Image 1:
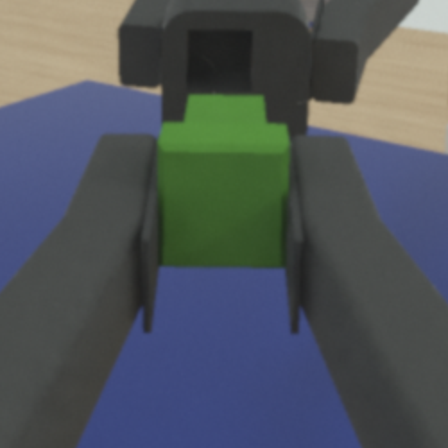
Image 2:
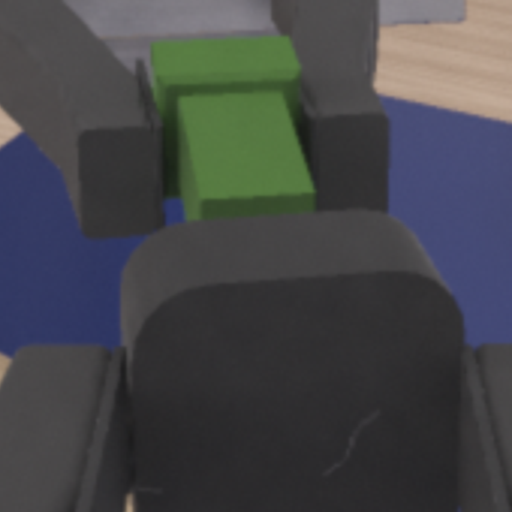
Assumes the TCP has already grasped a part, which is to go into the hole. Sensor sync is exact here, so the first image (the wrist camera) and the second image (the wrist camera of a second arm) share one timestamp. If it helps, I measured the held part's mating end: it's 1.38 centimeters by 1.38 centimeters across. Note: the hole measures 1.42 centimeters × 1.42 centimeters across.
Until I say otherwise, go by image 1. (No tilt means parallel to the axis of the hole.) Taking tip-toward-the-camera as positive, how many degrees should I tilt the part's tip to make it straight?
9.7 degrees
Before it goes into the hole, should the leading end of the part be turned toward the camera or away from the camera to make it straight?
toward
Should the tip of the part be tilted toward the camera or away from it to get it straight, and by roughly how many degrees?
Toward the camera, 9.7°
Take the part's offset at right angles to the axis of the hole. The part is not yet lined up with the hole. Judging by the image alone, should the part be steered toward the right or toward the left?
Toward the left
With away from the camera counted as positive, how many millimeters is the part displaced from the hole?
3.3 mm
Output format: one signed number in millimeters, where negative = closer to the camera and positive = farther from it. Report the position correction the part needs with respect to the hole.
-3.3
